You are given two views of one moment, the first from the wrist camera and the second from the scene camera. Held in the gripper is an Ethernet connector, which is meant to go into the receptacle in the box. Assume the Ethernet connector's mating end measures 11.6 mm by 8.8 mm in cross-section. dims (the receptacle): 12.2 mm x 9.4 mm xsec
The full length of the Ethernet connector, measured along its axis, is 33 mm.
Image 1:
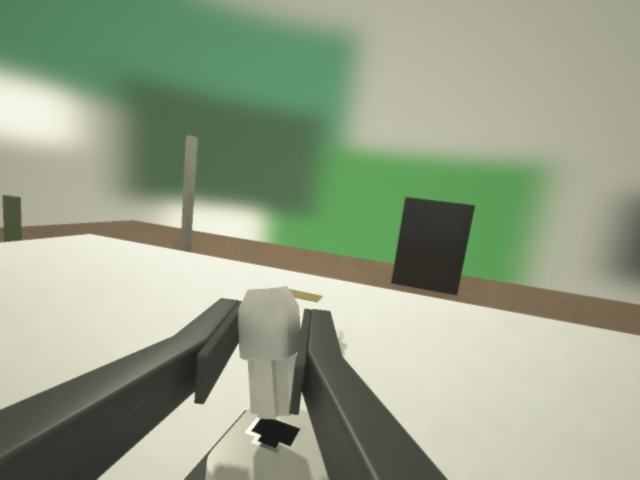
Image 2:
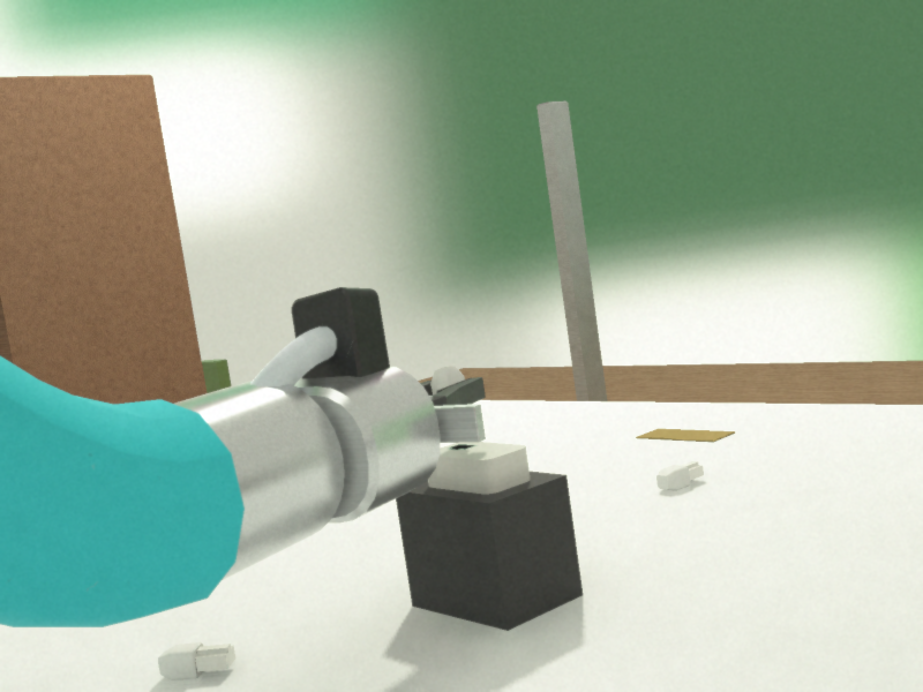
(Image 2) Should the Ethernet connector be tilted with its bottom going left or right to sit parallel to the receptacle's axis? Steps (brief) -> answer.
Bottom at (457, 432)
30 mm back along its center line: (446, 375)
If it were straight, that would be at (449, 374)
The difference has a component of 2.6 px left
At about 1.99 px/mm, that's 2.6 / 1.99 = 1.3 mm
Its tail end leans asin(1.3 / 30) = 2° that way, so its bottom points right
Answer: Left
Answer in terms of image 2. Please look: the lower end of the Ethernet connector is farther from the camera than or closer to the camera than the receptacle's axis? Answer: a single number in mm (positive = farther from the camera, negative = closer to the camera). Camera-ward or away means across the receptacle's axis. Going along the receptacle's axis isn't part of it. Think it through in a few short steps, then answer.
Image 2: bottom at (457, 432), receptacle at (462, 446)
Image 1: bottom at (275, 409), receptacle at (276, 430)
Let g be the gap along the axis, d the offset away from image 2's camera, and s the offset to the right in image 2
s ≈ -1.3 mm
In image 2 it looks 7.2 mm out along the axis: 0.98 g + 0.19 d = 7.2
In image 1 it looks -0.7 mm across the axis (right is positive): -0.48 d + 0.88 s = -0.7
Solving: g = 7.5 mm, d = -0.9 mm
Answer: -0.9
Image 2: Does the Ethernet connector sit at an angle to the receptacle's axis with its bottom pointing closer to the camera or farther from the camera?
Closer
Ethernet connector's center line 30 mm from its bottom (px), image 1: (268, 299)
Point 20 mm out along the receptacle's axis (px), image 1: (283, 365)
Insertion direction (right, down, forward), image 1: [-0.12, 0.98, 0.16]
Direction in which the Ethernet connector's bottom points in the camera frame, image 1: [0.08, 0.99, -0.08]
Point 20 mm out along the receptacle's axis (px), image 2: (456, 407)
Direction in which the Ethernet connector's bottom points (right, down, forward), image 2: [0.19, 0.96, -0.20]
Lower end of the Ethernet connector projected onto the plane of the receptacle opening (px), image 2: (459, 447)
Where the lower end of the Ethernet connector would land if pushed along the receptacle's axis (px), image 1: (272, 433)
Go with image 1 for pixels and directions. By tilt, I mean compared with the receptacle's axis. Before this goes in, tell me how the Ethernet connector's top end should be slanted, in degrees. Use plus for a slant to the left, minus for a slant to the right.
-11°
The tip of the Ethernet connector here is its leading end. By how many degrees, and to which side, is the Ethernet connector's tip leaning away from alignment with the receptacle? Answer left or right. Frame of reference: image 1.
11 degrees, right
